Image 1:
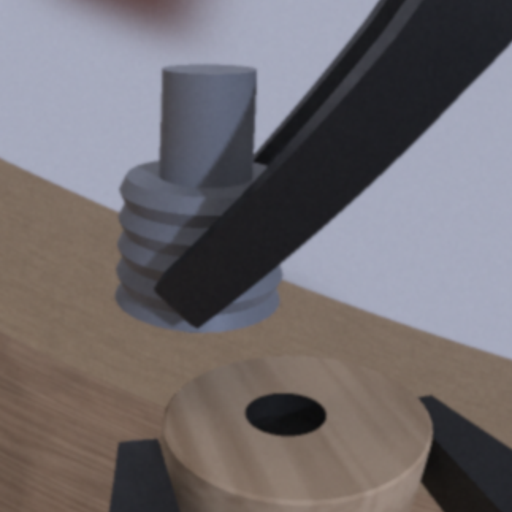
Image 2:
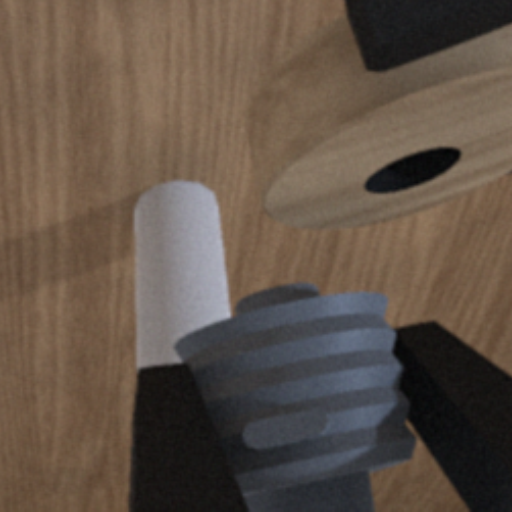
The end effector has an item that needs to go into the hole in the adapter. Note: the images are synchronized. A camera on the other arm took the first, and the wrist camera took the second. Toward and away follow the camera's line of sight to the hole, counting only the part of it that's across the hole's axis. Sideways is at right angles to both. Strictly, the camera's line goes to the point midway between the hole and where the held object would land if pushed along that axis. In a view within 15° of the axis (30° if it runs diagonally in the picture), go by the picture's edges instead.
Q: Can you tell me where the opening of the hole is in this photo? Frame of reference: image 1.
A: (285, 413)

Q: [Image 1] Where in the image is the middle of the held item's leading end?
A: (195, 319)

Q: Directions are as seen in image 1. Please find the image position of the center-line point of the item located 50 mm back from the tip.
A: (208, 94)

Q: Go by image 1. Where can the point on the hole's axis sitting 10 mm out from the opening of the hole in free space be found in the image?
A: (292, 371)

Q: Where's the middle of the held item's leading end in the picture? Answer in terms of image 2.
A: (276, 296)

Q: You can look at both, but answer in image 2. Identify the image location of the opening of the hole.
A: (413, 171)

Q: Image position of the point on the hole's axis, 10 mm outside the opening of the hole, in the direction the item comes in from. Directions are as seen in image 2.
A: (429, 228)

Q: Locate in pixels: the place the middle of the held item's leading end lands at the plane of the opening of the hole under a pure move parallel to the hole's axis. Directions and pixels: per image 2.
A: (266, 239)

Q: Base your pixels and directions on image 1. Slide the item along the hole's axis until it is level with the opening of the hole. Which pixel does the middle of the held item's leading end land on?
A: (192, 360)

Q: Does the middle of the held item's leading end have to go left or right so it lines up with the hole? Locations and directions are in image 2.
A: Right

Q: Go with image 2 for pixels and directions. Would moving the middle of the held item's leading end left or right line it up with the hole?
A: Right

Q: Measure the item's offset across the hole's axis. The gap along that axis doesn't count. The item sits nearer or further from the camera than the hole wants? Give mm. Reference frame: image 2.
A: Further, 13.0 mm.

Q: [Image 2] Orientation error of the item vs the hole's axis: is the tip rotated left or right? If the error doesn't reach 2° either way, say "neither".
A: neither
